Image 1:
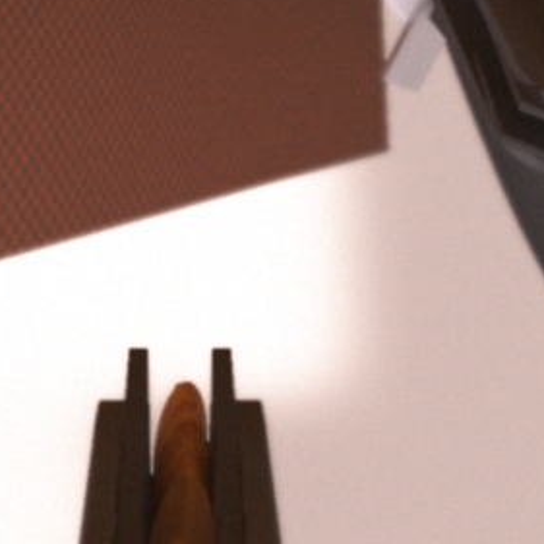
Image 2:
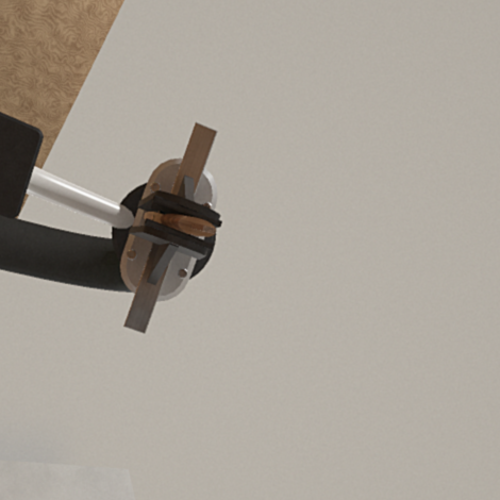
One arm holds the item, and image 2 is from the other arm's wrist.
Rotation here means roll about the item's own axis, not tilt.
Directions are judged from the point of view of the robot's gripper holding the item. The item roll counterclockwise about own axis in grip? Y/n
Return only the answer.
no

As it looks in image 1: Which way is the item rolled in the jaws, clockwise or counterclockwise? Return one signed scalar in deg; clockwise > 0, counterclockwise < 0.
6.9
